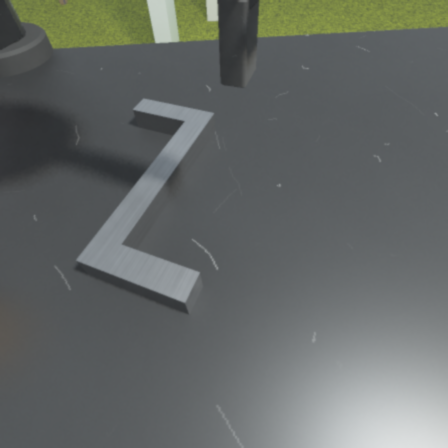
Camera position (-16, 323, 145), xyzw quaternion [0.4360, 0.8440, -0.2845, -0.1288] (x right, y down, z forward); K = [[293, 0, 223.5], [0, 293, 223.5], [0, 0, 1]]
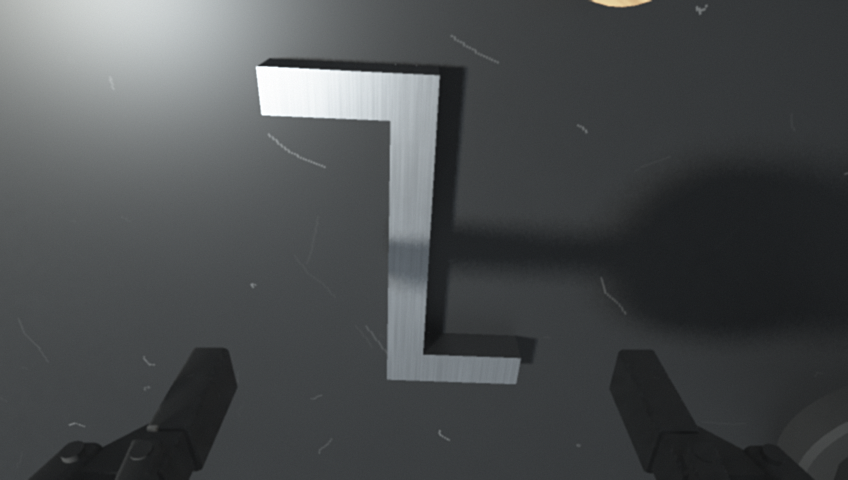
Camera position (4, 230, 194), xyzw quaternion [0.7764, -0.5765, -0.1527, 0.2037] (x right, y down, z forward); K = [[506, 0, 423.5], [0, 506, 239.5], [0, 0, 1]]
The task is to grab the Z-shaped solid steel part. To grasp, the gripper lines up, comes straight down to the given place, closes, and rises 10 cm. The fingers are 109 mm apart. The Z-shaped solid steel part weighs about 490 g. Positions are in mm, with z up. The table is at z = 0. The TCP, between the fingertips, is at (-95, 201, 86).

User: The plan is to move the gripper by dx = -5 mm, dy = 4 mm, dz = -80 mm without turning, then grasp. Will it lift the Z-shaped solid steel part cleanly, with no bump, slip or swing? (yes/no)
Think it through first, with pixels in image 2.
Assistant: Open fingertips: (285, 242) and (539, 243)
Their height above the table: 6 mm
Way in: clear.
The fingers overlap it by 10 mm from their tips.
Width at the pads: 16 mm
Once gripped, the pads press on it head-on.
Weight: about 490 g
Center of mass: (409, 243), 1 mm horizontally from the middle of where it's gripped
The pads can hold that.
Answer: yes
